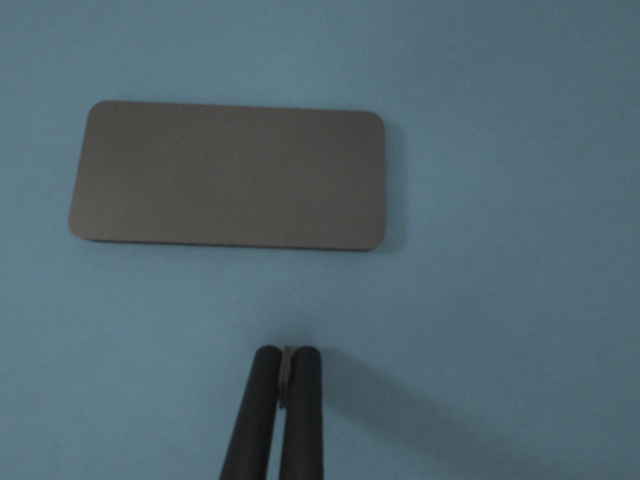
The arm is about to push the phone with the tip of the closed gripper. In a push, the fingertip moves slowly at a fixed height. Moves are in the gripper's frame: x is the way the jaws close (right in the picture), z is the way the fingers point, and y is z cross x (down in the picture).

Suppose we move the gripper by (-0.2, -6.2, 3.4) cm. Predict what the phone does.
It slides, and turns counterclockwise by about 20° (seen from above).

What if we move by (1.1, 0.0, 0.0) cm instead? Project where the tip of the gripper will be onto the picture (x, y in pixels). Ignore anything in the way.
(314, 359)

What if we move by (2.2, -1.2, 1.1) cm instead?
(341, 320)

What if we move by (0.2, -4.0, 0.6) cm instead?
(293, 262)
